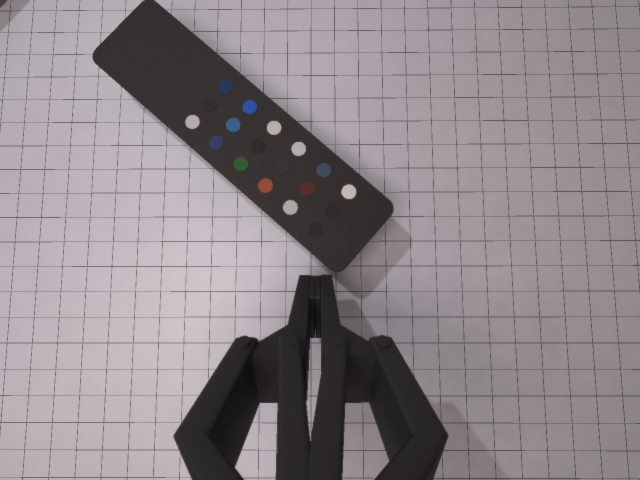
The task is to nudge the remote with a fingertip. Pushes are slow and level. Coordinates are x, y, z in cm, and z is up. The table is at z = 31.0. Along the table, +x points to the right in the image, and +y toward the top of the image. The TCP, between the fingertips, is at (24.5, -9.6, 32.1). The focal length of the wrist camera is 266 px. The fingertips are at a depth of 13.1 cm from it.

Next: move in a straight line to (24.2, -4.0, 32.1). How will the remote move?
It slides, and turns counterclockwise by about 25° (seen from above).
